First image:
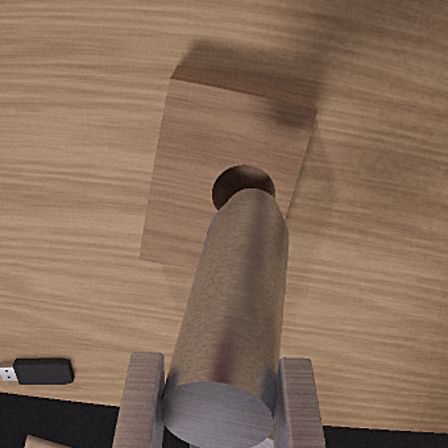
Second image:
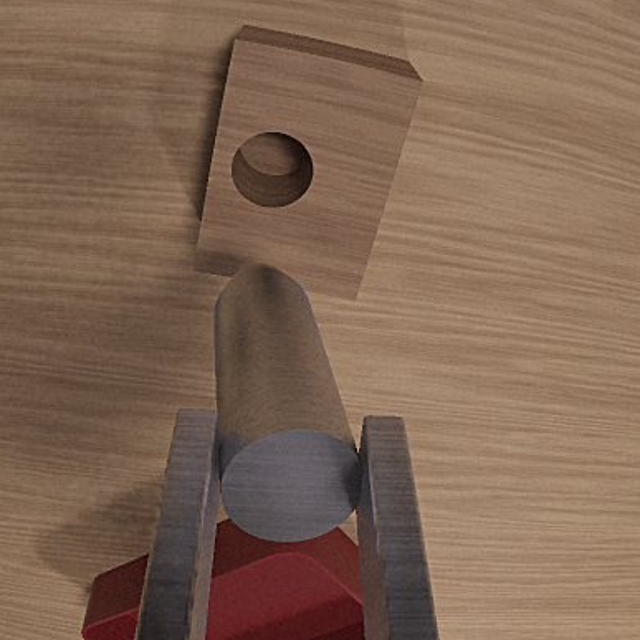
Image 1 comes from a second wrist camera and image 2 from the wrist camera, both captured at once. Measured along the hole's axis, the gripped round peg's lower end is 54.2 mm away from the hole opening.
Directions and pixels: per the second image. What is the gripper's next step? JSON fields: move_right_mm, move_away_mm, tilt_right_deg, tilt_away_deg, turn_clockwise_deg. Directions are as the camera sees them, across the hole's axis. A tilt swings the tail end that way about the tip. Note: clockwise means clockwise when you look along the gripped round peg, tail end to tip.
{"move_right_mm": -0.2, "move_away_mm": -17.1, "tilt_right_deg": -6, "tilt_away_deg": 8, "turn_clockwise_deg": 0}
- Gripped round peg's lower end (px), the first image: x=253, y=210
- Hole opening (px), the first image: x=243, y=194
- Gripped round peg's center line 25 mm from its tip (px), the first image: x=245, y=253
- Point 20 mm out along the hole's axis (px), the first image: x=244, y=213
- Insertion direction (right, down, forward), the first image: [-0.03, -0.62, 0.78]
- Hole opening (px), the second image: x=272, y=170
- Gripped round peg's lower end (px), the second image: x=258, y=292
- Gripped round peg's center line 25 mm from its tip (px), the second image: x=265, y=331
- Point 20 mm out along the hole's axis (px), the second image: x=269, y=192
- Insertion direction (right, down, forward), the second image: [-0.03, -0.63, 0.78]
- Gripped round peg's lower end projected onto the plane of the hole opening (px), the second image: x=267, y=215
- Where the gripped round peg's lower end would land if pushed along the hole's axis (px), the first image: x=248, y=158
